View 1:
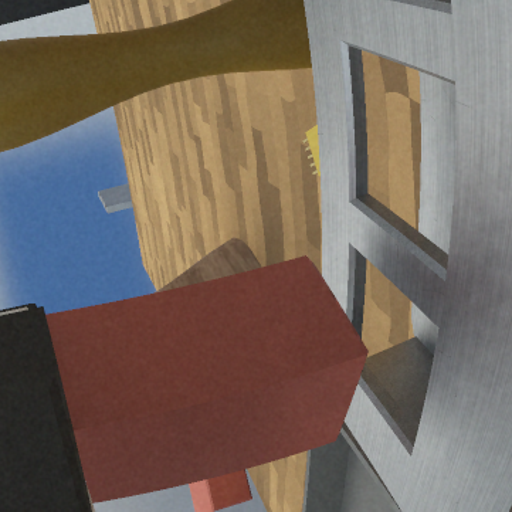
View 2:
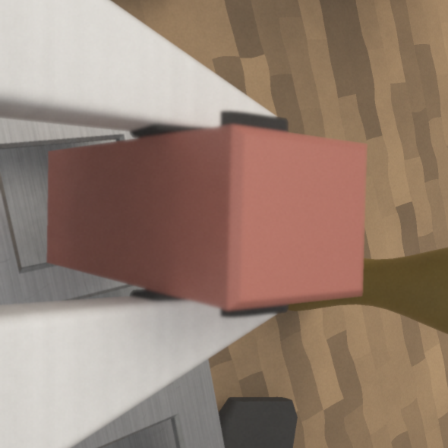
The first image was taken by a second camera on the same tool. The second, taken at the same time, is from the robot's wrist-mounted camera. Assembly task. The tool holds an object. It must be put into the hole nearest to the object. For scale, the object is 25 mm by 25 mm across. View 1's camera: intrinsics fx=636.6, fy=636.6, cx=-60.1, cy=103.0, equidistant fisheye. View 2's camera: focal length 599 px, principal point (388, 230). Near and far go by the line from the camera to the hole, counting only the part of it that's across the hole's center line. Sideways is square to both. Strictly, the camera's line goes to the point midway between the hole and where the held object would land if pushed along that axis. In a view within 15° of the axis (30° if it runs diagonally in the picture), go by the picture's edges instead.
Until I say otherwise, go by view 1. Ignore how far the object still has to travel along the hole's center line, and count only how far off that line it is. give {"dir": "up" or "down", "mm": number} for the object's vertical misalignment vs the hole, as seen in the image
{"dir": "up", "mm": 4.0}
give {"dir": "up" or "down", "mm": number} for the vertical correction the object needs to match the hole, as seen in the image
{"dir": "down", "mm": 4.0}
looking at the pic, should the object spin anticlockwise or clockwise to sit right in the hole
anticlockwise
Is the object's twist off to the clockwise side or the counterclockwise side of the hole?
clockwise
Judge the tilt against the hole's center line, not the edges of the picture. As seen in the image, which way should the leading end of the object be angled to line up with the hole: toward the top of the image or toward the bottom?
top
